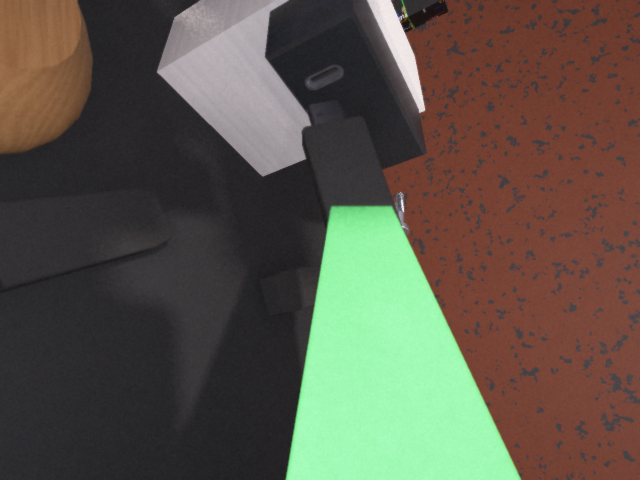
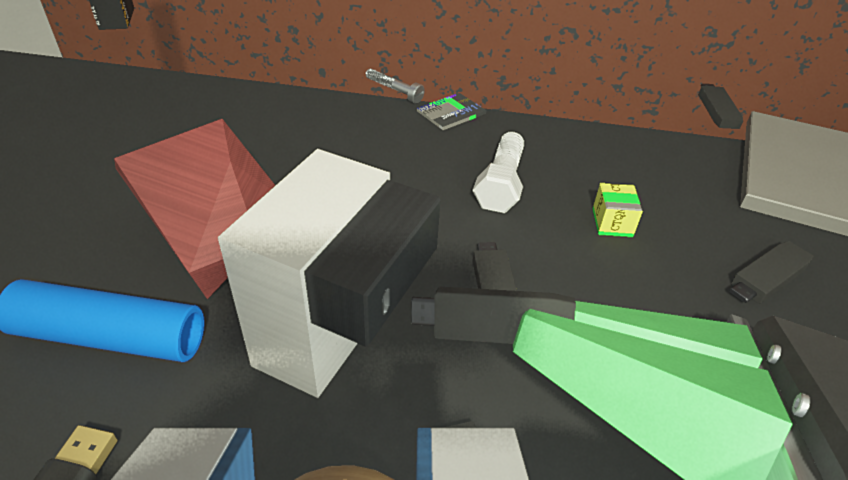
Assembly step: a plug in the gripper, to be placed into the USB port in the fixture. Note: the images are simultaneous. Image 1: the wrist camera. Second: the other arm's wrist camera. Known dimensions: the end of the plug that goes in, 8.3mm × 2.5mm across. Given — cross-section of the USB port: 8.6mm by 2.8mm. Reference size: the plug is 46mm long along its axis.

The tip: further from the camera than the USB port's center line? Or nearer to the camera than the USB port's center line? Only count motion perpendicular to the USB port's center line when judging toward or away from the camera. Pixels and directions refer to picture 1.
Further

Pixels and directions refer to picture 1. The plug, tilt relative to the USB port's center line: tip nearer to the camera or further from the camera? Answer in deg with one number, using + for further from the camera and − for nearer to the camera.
-12

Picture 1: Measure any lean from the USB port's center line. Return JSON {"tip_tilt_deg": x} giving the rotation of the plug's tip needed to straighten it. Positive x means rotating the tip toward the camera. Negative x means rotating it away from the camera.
{"tip_tilt_deg": -12}

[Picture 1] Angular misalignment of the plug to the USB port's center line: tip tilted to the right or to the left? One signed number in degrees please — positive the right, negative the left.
-14

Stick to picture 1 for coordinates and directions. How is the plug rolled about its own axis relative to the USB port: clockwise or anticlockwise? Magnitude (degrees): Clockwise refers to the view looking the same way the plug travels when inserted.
30° clockwise

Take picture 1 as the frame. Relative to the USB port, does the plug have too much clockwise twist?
Yes.

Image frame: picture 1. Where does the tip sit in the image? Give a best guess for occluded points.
[323, 104]

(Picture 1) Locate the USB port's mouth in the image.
[324, 77]

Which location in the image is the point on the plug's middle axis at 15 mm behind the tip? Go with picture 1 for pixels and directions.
[341, 160]

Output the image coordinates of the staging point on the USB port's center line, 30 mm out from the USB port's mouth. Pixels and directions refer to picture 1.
[324, 174]

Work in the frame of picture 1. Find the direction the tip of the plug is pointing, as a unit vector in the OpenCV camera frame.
[-0.25, -0.90, 0.36]

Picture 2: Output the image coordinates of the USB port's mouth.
[386, 301]

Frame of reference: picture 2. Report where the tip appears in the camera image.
[412, 310]

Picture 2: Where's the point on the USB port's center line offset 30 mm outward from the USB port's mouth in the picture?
[481, 340]

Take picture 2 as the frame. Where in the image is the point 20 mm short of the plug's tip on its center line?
[481, 315]

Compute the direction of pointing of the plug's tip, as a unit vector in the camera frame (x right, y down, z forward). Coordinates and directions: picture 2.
[-0.98, -0.04, 0.17]

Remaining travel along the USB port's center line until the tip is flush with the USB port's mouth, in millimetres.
8 mm

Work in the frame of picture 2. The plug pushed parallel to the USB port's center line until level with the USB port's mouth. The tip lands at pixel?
[387, 300]

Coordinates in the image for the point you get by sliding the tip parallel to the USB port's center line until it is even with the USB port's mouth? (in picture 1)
[323, 82]

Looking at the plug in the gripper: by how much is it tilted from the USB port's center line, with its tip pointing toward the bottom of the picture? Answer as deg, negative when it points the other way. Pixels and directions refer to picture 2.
18

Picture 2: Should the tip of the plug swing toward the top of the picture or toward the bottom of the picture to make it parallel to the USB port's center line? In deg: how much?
18° up
